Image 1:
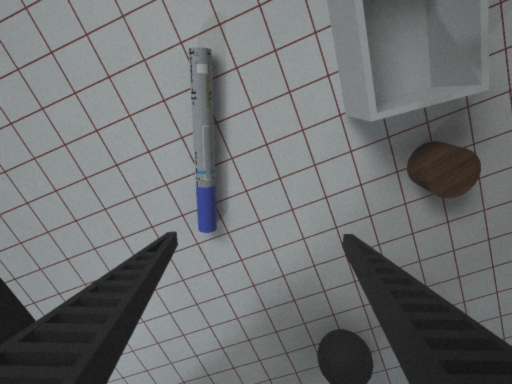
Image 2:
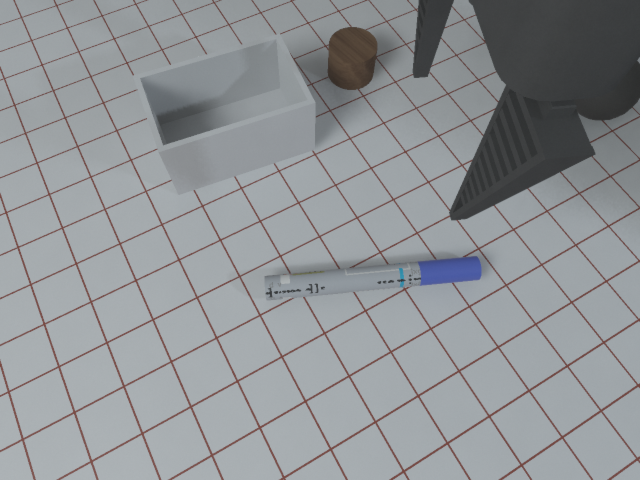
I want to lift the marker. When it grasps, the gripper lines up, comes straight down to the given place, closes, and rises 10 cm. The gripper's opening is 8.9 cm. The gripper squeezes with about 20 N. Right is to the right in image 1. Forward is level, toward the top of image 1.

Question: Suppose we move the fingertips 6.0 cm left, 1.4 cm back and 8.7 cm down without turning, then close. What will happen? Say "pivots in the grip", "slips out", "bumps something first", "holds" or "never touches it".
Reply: holds

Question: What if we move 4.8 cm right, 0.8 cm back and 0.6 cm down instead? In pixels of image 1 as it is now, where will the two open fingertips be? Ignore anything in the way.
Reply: (266, 246) and (424, 248)

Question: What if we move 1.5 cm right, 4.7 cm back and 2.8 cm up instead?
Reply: (198, 351) and (378, 354)
